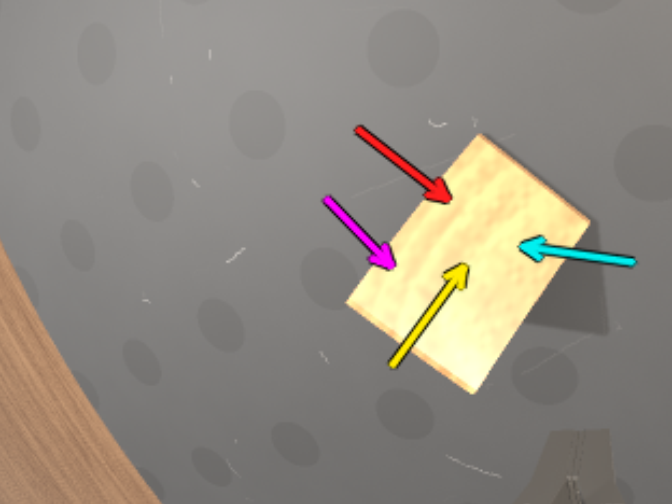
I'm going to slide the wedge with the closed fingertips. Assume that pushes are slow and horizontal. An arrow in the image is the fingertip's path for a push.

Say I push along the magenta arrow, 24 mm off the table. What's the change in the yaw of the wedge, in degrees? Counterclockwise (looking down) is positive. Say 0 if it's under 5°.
14
